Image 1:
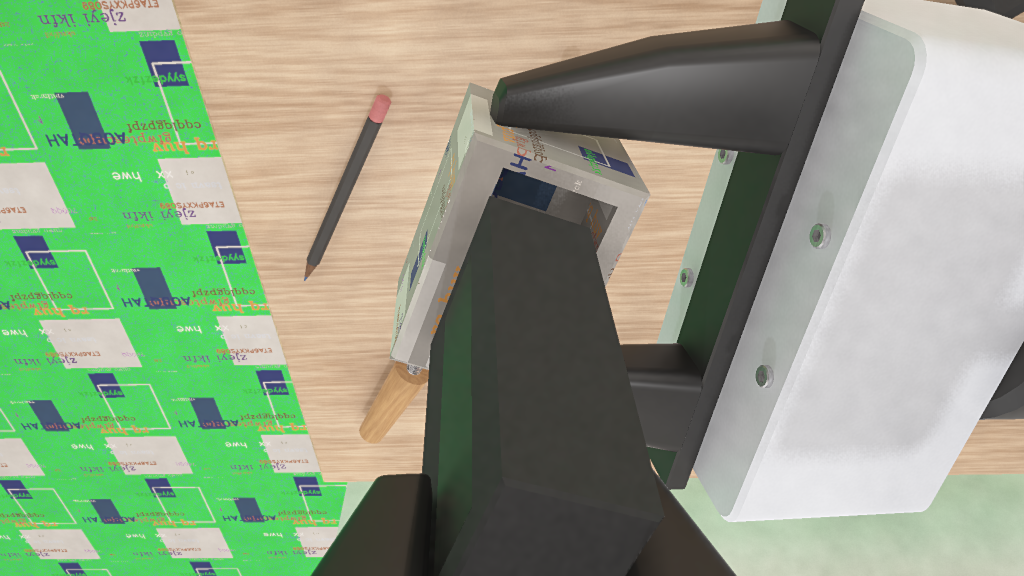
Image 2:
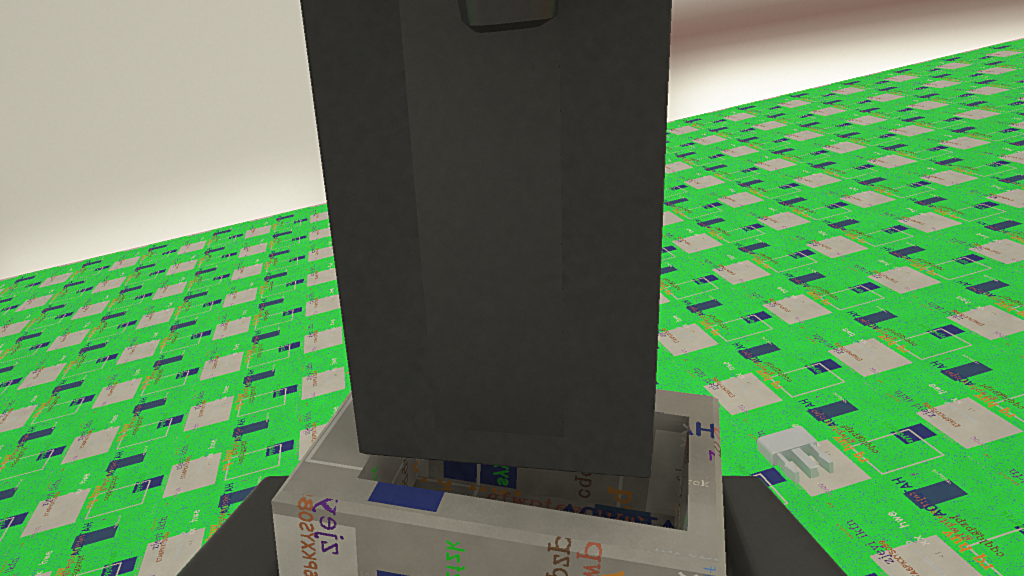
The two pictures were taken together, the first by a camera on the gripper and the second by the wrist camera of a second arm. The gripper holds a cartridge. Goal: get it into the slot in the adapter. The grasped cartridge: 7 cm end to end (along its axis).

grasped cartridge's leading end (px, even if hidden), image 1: (507, 286)
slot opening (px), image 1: (523, 274)
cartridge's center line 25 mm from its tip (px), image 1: (512, 367)
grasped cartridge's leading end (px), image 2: (515, 422)
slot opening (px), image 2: (534, 445)
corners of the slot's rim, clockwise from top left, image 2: (416, 379), (689, 416), (687, 531), (356, 478)
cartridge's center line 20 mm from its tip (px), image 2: (510, 276)
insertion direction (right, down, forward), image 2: [-0.03, 0.91, 0.42]
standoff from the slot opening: 1.3 mm
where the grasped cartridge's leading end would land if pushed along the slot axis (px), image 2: (515, 431)
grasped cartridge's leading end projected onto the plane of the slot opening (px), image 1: (506, 283)
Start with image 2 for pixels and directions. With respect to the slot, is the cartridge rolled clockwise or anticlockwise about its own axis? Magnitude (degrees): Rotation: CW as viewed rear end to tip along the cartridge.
1° anticlockwise
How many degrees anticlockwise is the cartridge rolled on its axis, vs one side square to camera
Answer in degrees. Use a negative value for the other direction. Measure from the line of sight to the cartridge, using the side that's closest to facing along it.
-12
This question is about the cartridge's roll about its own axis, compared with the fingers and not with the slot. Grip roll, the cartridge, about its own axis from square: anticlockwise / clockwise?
clockwise
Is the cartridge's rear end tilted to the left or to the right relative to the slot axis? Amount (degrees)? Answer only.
4° left
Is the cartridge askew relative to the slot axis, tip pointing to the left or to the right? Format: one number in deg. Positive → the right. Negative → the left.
4
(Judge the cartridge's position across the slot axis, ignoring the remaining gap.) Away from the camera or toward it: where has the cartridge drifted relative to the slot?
Away from it
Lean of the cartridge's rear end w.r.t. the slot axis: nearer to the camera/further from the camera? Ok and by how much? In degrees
1° further
